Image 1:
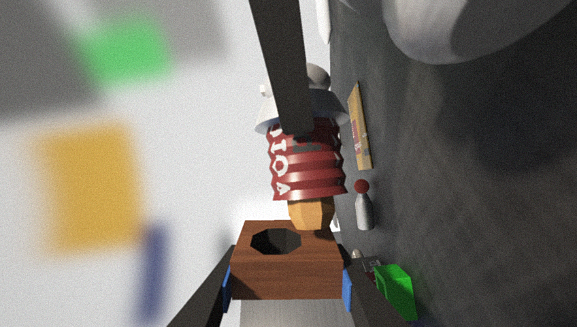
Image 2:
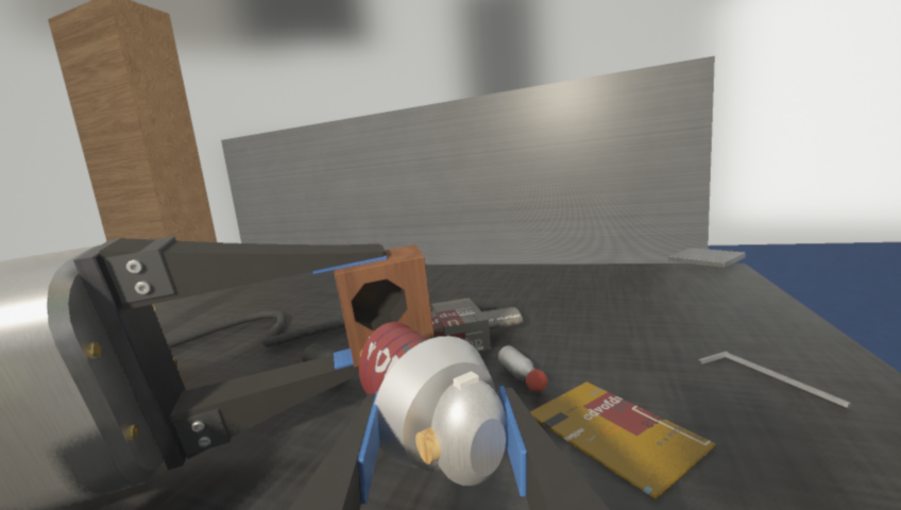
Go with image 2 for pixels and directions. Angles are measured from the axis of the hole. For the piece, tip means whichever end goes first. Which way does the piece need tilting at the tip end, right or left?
Right
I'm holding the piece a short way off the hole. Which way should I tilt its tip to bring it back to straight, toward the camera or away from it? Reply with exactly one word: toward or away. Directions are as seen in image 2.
toward
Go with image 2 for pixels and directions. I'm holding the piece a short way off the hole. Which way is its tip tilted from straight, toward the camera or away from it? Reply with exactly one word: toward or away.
away
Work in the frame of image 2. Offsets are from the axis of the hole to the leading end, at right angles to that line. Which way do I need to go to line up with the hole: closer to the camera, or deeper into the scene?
Closer to the camera.
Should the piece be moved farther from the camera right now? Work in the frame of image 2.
No
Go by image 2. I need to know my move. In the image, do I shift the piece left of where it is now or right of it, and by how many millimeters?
Right of it, 5.3 mm
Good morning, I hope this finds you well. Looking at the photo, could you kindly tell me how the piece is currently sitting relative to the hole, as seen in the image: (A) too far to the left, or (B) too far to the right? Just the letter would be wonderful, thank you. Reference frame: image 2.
A
